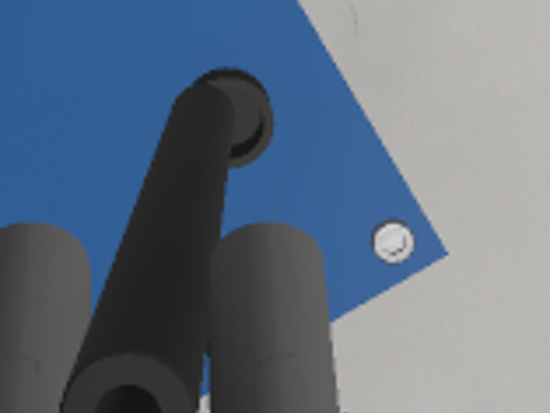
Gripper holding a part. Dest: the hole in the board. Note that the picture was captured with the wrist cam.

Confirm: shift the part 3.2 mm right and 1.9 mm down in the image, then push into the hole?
Yes. It's already straight, so go ahead.
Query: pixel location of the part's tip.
x=202, y=115
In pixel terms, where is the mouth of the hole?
x=228, y=123
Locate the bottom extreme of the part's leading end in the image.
x=202, y=146
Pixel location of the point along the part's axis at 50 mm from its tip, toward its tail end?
x=187, y=177
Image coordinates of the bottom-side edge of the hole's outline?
x=228, y=159
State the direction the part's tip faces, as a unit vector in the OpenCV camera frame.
[0.06, -0.14, 0.99]
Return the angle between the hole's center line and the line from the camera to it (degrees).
7°
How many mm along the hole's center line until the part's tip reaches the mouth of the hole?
Hard to tell from nearly end-on: roughly 0 to 14 mm. A look from the side would help.
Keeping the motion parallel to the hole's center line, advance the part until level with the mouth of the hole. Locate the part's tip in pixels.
x=202, y=108
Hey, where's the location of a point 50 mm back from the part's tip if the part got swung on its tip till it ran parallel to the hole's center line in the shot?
x=203, y=176
